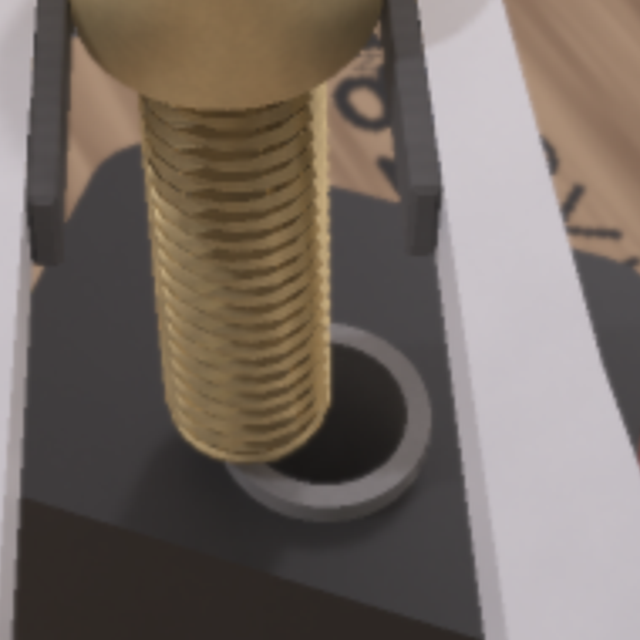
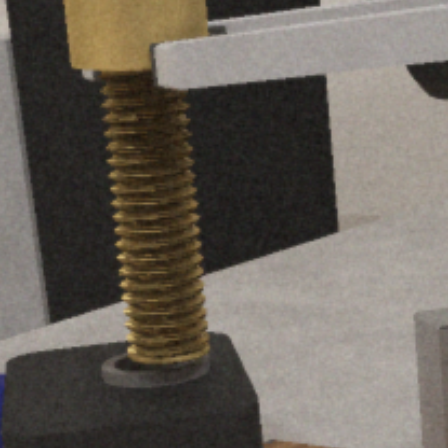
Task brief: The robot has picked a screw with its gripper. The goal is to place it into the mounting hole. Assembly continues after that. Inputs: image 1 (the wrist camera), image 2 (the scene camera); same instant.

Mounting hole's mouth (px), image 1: (323, 411)
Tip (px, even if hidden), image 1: (248, 396)
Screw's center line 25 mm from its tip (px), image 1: (239, 230)
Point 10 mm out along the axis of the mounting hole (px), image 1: (326, 348)
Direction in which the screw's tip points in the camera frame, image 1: [0.03, 0.77, 0.64]
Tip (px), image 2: (169, 353)
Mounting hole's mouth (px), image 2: (155, 360)
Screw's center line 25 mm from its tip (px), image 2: (157, 224)
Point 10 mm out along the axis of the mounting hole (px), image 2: (149, 310)
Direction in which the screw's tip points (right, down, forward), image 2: [0.06, 0.94, 0.33]
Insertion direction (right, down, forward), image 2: [0.08, 0.95, 0.31]
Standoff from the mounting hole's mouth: 2.7 mm
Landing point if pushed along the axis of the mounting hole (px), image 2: (171, 367)
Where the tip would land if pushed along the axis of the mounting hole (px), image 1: (248, 412)

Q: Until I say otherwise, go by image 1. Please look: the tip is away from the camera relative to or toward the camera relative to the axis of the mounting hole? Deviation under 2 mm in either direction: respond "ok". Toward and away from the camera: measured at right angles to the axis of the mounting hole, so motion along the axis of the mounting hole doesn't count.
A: ok

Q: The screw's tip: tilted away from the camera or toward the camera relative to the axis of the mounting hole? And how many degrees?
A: 1° away

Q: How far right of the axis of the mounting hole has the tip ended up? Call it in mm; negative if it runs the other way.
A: -7.3

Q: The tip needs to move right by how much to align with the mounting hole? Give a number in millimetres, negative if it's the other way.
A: 7.3

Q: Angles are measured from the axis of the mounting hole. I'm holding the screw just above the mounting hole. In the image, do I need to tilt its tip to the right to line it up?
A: No

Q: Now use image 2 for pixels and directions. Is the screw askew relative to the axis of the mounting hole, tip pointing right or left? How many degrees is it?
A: 1° left
